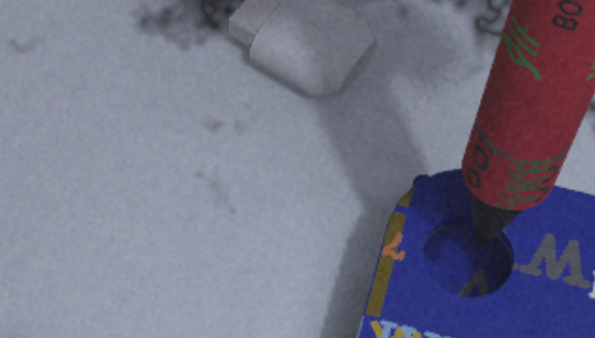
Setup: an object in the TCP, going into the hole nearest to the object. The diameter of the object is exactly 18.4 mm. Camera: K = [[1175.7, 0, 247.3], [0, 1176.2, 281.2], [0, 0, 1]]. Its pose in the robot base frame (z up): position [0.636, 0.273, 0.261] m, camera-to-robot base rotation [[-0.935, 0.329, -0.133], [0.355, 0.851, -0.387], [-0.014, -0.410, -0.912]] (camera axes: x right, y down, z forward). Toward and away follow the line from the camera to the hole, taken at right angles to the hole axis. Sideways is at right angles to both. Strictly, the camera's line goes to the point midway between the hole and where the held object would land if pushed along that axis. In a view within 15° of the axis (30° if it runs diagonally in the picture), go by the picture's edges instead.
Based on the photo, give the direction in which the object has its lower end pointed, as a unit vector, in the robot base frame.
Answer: [0.08, 0.09, -0.99]
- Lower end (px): (480, 244)
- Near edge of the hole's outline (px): (454, 294)
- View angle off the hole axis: 27.1°
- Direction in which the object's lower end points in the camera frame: [-0.03, 0.50, 0.86]
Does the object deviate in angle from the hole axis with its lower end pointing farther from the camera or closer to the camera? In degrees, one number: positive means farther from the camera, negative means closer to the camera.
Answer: -6.6
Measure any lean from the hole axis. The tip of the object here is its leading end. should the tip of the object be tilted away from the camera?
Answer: yes
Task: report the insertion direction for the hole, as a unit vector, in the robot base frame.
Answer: [0.00, 0.00, -1.00]
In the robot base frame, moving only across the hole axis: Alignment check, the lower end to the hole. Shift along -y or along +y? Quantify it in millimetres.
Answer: +y, 0.8 mm
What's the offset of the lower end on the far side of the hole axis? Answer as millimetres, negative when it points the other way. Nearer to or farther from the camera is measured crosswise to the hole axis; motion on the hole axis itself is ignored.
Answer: 2.6
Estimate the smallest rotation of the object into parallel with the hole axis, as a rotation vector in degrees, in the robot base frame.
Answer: [-5, 4, 0]
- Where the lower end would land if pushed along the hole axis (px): (479, 248)
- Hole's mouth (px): (468, 255)
